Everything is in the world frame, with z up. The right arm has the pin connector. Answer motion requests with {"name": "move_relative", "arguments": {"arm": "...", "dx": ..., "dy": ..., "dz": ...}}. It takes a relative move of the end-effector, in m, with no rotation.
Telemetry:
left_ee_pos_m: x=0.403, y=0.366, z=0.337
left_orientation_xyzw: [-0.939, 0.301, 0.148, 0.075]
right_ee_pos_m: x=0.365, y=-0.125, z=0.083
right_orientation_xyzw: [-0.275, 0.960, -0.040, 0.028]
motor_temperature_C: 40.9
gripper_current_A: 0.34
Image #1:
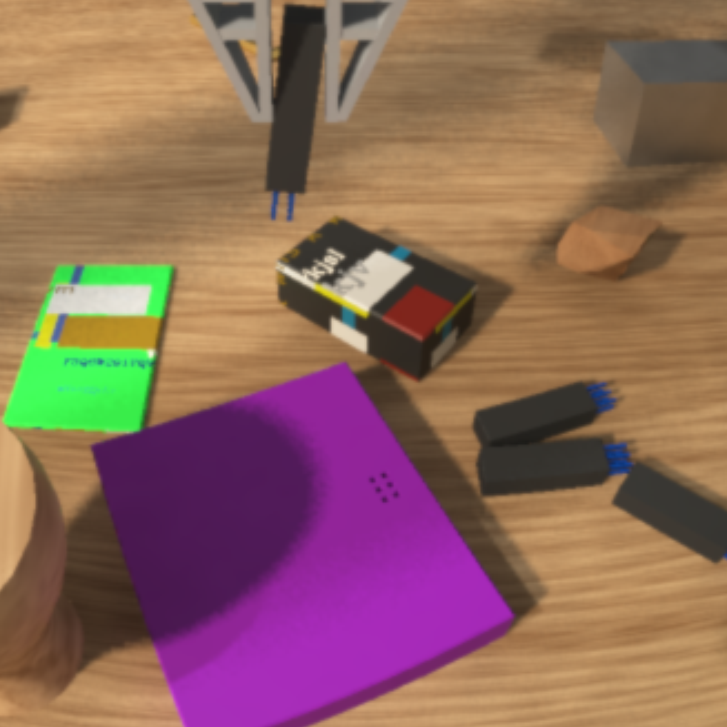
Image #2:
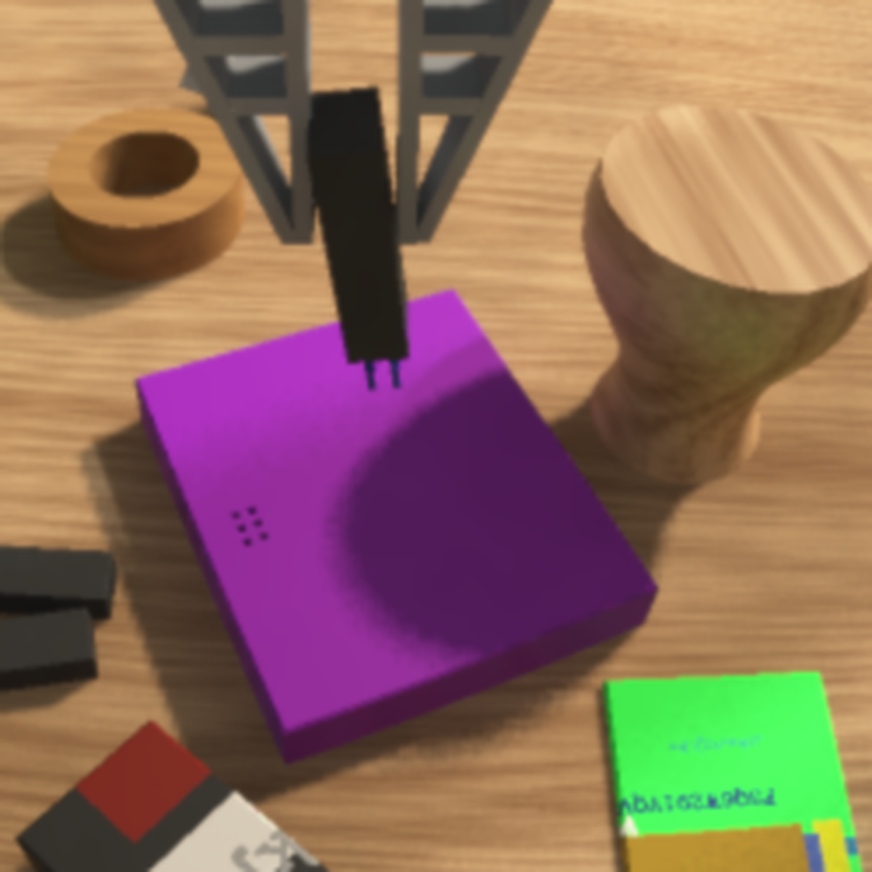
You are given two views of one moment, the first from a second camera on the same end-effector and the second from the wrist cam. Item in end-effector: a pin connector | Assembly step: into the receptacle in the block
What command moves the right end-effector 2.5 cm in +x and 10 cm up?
{"name": "move_relative", "arguments": {"arm": "right", "dx": 0.025, "dy": 0.000, "dz": 0.100}}
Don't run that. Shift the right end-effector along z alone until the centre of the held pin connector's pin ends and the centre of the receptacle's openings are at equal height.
{"name": "move_relative", "arguments": {"arm": "right", "dx": 0.000, "dy": 0.000, "dz": -0.054}}
